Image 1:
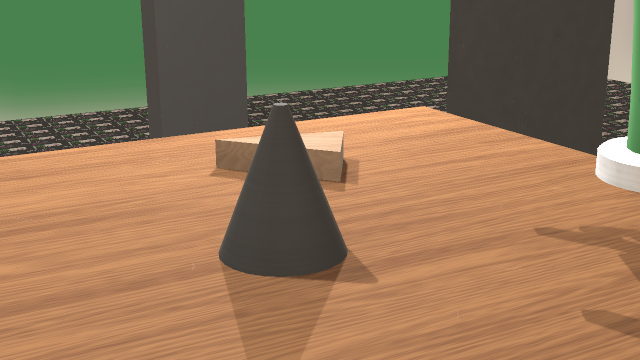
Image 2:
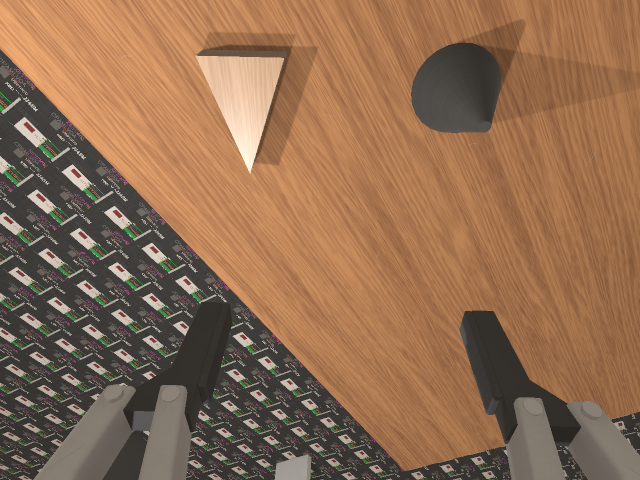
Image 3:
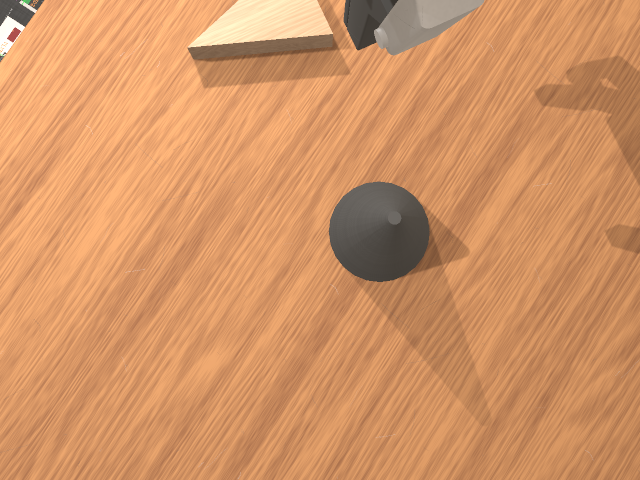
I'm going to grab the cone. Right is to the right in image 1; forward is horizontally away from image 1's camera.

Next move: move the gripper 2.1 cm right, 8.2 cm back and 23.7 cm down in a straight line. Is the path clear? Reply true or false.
false
